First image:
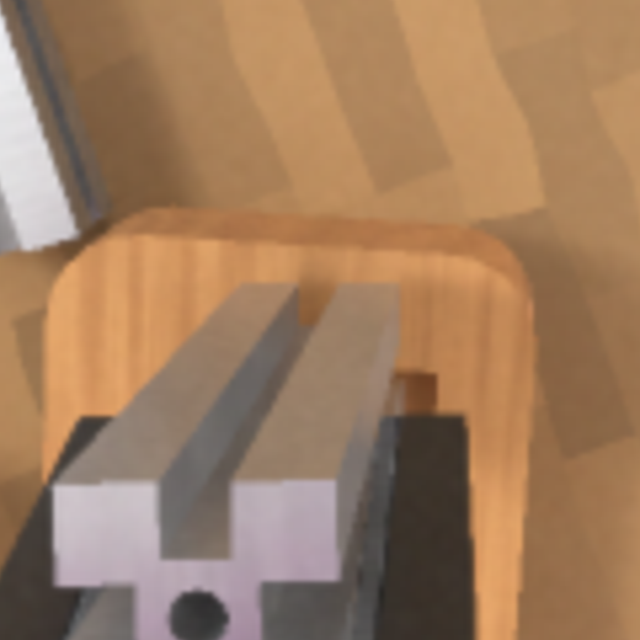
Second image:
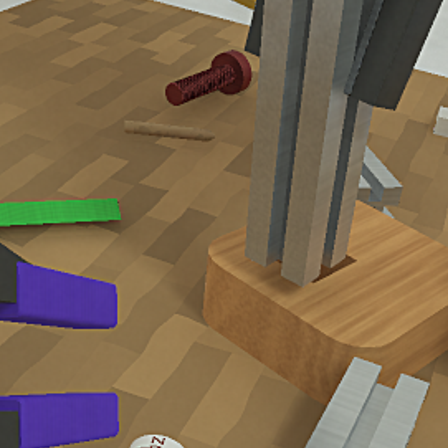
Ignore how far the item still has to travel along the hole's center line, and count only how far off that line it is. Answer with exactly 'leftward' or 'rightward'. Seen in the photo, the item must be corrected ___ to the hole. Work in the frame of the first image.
rightward
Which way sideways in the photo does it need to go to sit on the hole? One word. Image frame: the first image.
right
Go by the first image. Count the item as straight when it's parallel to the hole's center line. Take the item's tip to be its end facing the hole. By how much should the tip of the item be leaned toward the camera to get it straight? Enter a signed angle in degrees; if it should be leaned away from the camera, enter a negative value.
3°
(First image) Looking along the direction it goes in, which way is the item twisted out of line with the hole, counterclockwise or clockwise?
It's twisted 4° counterclockwise out of line.
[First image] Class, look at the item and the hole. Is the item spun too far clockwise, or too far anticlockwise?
anticlockwise
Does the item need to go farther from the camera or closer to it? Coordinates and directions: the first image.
Farther from the camera, by 11.1 mm.
